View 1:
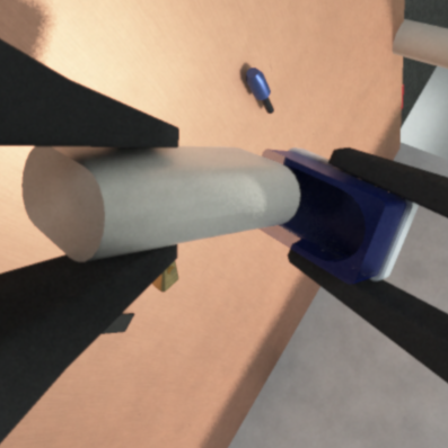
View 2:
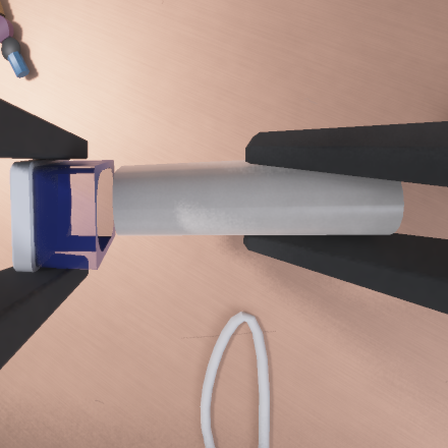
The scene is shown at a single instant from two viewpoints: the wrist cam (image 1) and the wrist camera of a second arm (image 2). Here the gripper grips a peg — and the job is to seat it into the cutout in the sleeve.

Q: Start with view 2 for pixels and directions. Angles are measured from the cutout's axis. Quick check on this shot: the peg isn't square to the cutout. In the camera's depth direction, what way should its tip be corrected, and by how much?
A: Toward the camera, 2°

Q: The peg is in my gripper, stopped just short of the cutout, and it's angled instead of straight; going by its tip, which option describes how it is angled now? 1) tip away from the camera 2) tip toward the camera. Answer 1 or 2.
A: 1

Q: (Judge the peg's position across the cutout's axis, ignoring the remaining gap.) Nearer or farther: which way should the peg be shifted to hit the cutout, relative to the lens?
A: Nearer

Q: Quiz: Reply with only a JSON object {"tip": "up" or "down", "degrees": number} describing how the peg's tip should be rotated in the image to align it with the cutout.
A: {"tip": "up", "degrees": 2}

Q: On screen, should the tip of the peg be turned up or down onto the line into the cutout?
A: up

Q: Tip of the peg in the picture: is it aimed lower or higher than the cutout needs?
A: lower

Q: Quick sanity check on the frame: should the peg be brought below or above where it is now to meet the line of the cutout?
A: Below

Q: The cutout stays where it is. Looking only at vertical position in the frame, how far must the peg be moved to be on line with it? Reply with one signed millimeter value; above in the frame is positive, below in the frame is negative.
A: -2.9 mm
